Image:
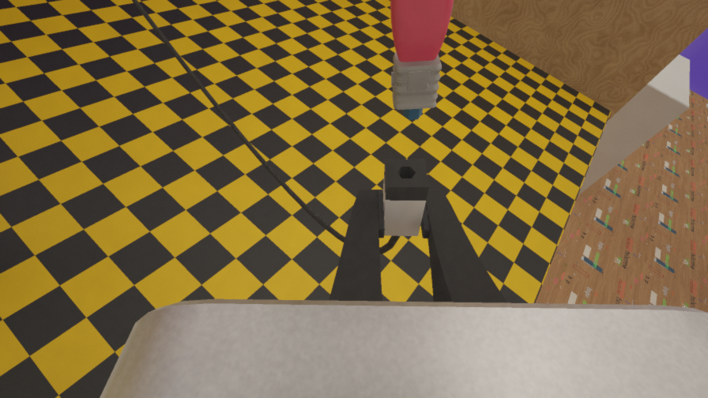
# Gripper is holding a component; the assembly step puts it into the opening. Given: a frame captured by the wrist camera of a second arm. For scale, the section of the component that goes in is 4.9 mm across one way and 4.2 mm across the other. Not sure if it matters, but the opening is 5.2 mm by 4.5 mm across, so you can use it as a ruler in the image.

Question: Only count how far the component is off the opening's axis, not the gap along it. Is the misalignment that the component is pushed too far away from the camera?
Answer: Yes
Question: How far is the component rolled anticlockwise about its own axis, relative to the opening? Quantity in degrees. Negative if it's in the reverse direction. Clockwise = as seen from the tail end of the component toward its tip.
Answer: 1
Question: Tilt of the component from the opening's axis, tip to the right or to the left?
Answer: right
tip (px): (412, 115)
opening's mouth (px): (406, 172)
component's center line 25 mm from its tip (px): (420, 10)
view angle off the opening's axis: 44°
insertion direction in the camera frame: [0.03, 0.63, 0.78]
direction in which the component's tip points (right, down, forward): [0.07, 0.64, 0.76]
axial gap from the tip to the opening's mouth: 13.4 mm
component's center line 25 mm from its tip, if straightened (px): (426, 11)
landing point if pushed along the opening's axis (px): (407, 153)
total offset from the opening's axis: 7.7 mm
